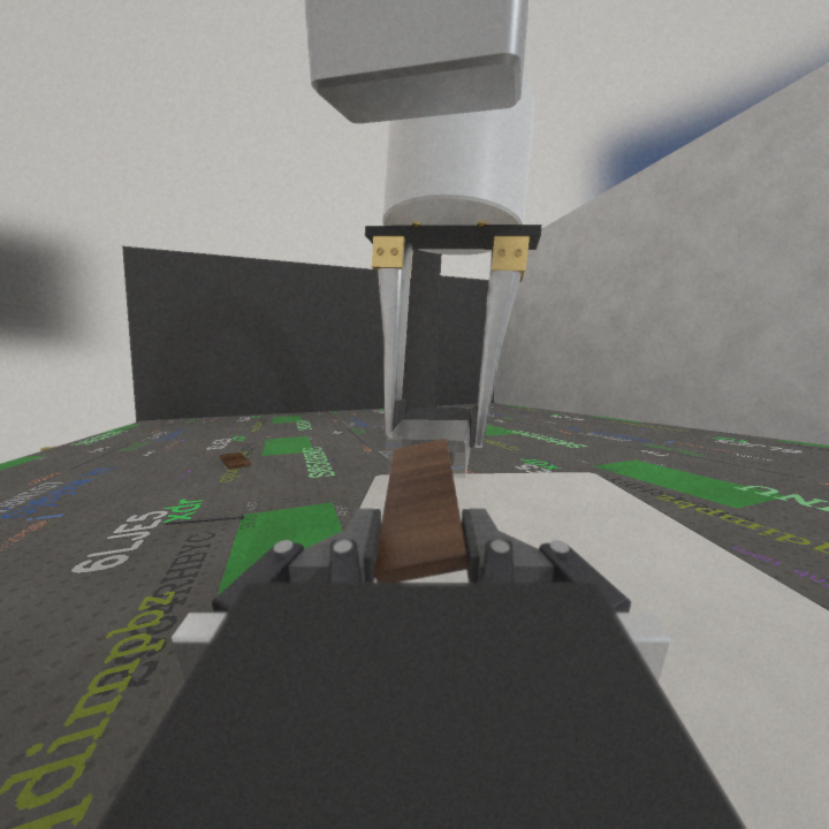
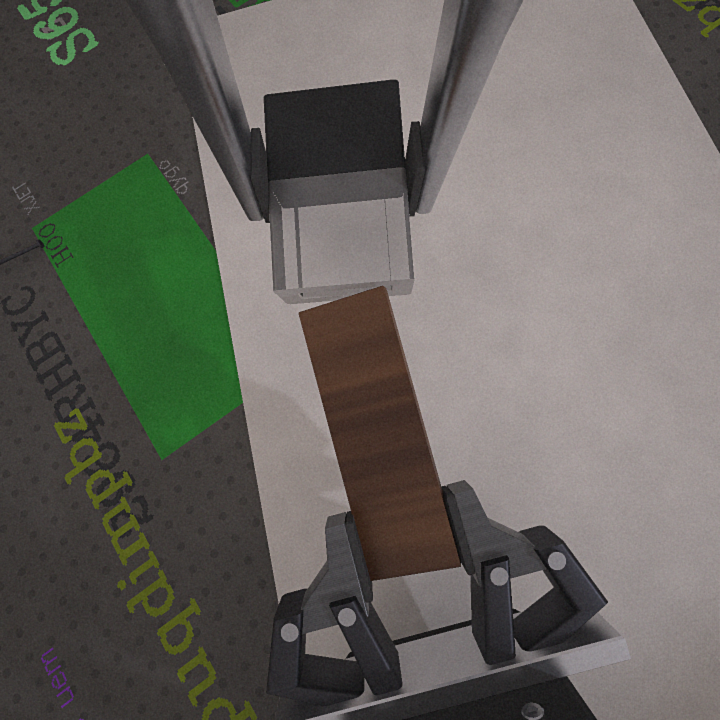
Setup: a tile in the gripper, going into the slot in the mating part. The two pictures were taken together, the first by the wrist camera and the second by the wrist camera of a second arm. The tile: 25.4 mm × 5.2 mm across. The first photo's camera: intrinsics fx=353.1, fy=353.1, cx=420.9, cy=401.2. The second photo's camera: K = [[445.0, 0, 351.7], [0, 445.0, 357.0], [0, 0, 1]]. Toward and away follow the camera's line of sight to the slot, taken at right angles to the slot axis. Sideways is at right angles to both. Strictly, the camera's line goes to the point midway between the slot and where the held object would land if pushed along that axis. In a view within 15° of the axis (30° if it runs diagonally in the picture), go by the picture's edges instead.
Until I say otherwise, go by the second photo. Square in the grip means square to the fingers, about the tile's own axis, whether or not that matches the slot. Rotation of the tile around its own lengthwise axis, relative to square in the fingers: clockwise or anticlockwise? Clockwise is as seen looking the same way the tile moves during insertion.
anticlockwise
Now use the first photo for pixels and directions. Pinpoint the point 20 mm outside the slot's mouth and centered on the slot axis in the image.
(416, 477)
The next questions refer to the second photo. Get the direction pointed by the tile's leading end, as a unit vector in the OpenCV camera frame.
[-0.26, -0.96, 0.05]
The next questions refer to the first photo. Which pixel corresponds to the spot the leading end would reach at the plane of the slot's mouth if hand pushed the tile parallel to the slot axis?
(422, 445)
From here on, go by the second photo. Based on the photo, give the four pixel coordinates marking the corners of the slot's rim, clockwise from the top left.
(298, 293), (391, 285), (391, 291), (303, 298)
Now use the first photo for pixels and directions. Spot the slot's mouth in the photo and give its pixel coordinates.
(424, 458)
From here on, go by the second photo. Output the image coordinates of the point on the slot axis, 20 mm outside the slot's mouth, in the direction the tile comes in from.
(350, 359)
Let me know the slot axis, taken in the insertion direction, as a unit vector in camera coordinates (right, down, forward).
[-0.07, -0.99, 0.09]
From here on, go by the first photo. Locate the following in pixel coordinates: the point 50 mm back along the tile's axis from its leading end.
(421, 510)
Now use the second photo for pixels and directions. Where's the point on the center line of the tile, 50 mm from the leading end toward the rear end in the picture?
(388, 472)
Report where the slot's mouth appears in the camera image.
(345, 292)
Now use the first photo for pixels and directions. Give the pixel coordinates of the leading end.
(421, 448)
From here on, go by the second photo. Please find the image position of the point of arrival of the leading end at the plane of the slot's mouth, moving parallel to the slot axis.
(341, 287)
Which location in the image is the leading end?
(342, 300)
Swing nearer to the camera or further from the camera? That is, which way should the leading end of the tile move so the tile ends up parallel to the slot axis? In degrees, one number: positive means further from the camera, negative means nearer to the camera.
2.0
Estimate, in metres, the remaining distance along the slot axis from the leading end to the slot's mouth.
0.0037 m
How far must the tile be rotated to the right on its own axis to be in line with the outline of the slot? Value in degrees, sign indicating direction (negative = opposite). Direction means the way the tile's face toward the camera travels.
10.0
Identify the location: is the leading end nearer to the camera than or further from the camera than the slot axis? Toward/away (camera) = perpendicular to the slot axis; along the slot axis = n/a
nearer
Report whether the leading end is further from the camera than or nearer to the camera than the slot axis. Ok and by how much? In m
nearer, 0.0066 m
